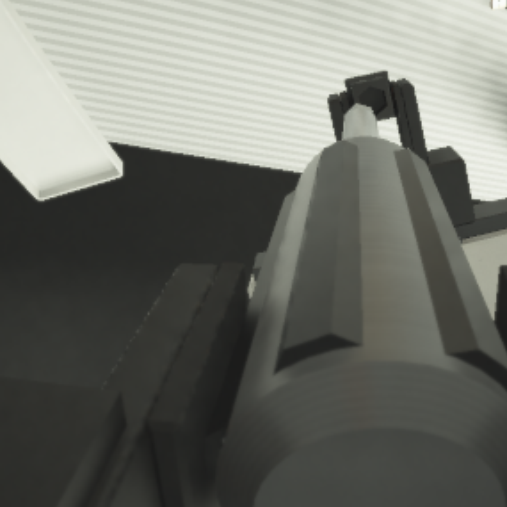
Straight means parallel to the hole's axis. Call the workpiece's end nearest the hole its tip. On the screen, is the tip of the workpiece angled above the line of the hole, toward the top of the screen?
Yes
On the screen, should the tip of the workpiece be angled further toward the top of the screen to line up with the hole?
No
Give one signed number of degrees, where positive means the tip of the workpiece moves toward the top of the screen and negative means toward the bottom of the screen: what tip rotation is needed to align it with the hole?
-5
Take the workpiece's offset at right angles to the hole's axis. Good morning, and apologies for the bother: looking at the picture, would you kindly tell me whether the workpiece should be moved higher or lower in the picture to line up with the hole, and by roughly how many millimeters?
Higher, by 4.0 mm
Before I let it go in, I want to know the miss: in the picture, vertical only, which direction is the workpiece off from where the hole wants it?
Down
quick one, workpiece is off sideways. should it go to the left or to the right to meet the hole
to the right
